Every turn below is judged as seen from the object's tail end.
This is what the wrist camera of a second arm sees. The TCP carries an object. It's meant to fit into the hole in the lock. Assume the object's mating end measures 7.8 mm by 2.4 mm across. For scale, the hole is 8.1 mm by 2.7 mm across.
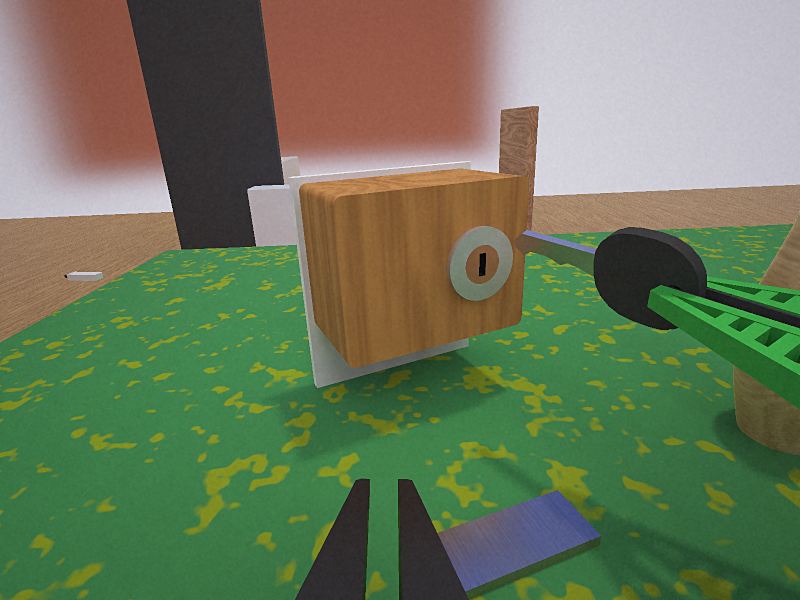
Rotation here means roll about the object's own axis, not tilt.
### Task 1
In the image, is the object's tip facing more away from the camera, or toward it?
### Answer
away
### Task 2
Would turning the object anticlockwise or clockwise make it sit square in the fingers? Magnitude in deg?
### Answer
12° clockwise
